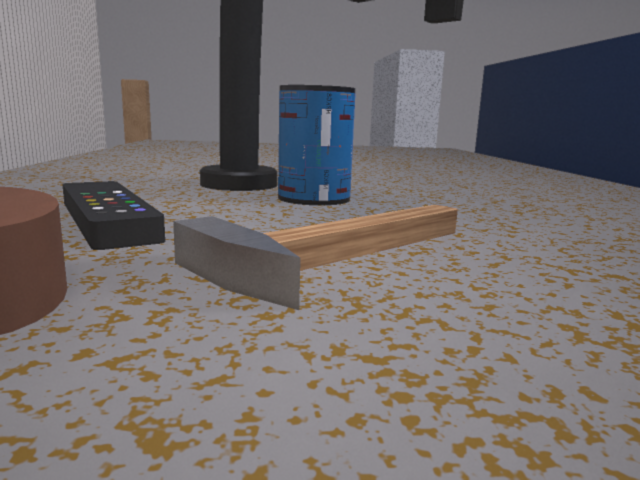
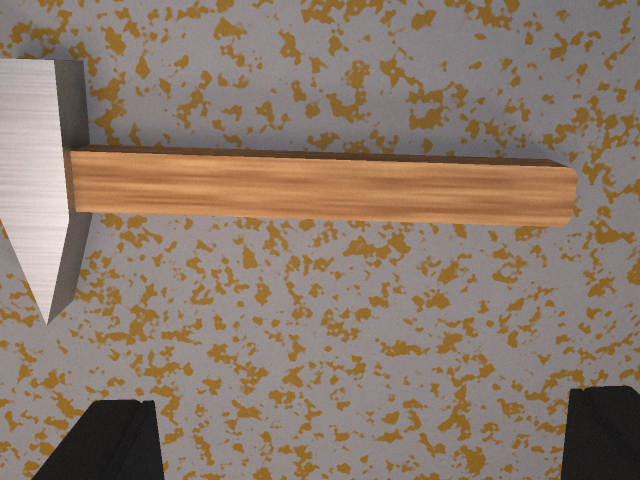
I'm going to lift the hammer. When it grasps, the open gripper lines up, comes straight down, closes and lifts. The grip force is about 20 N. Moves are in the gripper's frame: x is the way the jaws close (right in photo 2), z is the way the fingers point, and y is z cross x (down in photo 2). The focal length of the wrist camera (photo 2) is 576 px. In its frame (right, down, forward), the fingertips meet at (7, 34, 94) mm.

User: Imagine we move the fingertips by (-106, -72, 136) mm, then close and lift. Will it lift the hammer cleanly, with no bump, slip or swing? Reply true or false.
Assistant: true
